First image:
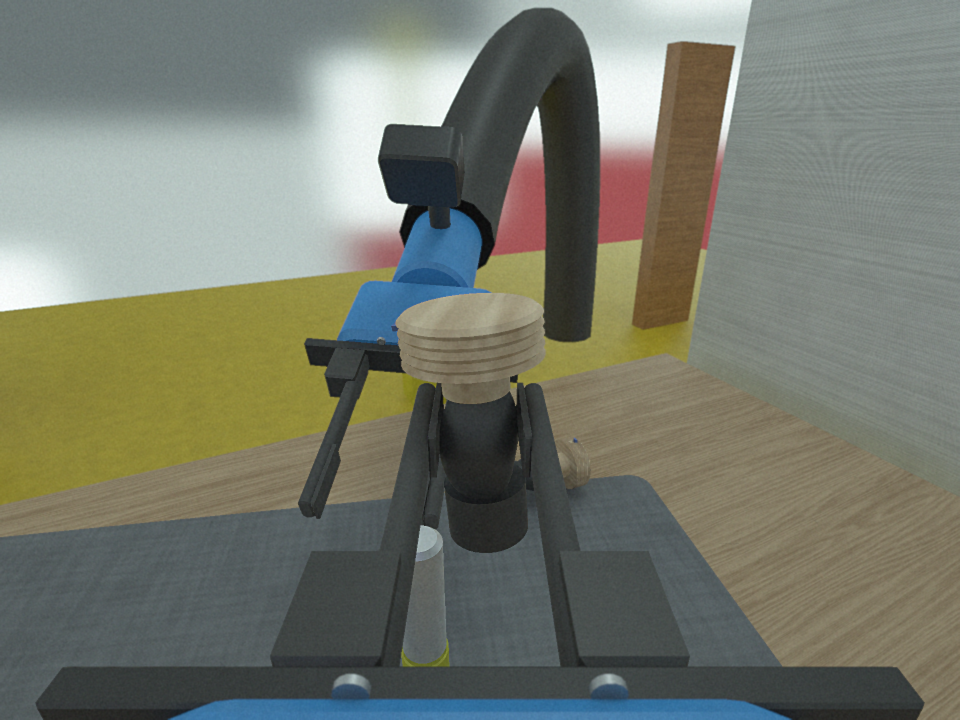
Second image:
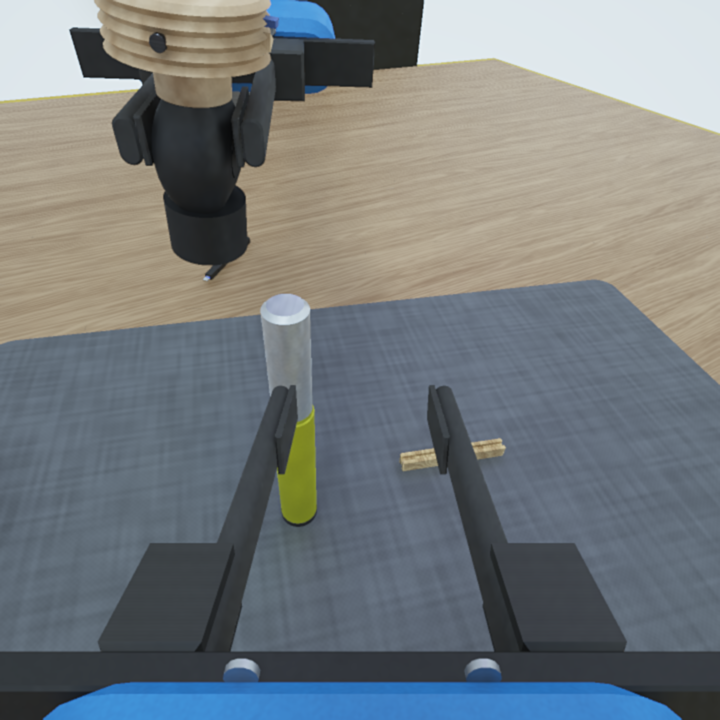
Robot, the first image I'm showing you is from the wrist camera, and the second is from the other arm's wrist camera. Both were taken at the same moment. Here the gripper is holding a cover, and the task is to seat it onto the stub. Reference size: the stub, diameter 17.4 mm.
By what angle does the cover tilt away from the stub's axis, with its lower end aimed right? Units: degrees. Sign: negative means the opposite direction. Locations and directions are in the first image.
+4
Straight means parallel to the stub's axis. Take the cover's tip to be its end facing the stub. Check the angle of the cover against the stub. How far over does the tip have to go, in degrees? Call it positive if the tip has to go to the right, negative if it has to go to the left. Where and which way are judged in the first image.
-4°
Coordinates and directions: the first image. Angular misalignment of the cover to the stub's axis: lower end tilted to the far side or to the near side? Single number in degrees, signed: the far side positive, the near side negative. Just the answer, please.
-4
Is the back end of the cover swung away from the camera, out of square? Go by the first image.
Yes
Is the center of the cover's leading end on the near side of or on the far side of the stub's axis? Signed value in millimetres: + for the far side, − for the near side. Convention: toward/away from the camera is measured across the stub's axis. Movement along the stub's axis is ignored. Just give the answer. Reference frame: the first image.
-14.2
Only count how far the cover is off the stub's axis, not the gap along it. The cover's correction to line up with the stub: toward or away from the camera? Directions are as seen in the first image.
Away
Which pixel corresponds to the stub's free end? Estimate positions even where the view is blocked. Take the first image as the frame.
(418, 538)
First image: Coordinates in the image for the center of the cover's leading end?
(488, 526)
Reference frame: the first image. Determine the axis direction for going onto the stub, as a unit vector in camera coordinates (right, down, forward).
[0.00, 0.91, 0.41]
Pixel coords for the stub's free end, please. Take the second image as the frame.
(285, 304)
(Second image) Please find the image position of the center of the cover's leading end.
(210, 244)
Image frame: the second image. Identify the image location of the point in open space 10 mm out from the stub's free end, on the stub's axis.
(283, 280)
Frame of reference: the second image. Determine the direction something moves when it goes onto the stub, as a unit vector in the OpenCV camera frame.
[-0.05, 0.73, 0.68]
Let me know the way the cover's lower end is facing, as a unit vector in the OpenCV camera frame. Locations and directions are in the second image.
[-0.14, 0.68, 0.72]
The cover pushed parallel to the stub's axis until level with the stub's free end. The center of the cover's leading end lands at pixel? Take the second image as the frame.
(217, 285)
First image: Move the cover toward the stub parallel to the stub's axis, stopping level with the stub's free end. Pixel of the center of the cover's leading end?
(488, 565)
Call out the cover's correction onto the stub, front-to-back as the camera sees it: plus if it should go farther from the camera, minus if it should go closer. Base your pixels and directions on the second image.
-16.0 mm
